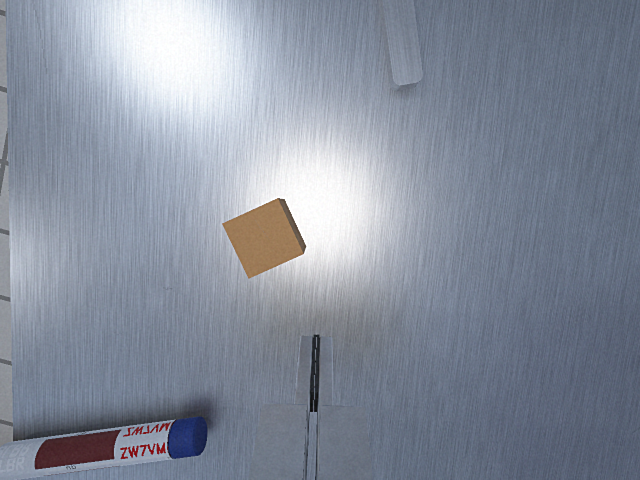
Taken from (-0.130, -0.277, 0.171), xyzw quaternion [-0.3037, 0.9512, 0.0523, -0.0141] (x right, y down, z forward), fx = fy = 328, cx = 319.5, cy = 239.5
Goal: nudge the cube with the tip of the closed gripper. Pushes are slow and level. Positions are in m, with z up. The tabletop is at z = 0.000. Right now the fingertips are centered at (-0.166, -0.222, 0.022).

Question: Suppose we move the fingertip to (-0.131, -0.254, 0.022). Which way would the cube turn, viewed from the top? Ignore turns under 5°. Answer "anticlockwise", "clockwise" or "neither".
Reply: anticlockwise
